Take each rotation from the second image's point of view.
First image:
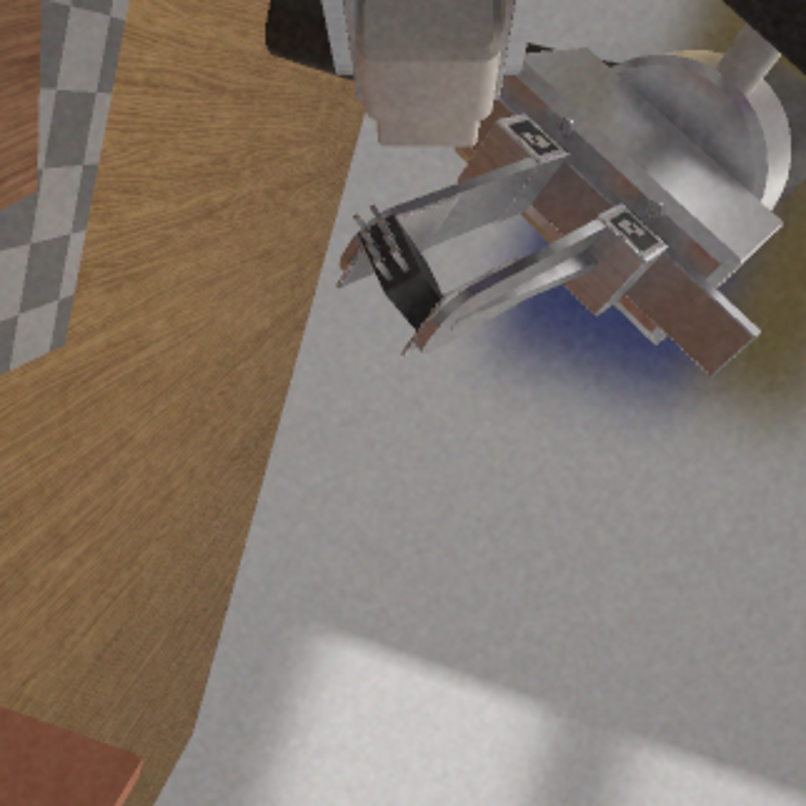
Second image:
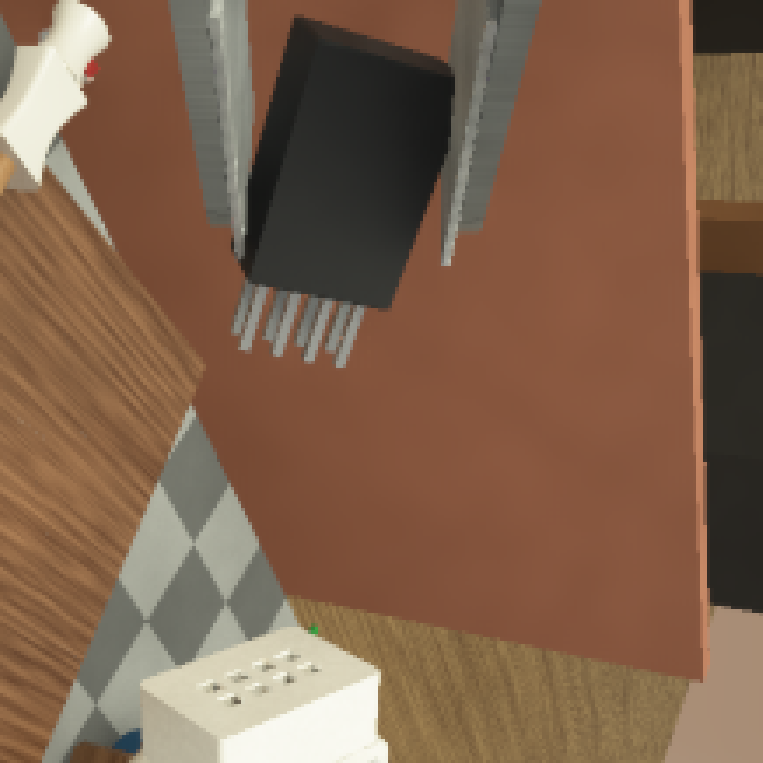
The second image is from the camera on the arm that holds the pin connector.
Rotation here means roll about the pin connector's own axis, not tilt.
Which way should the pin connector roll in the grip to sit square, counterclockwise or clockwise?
clockwise
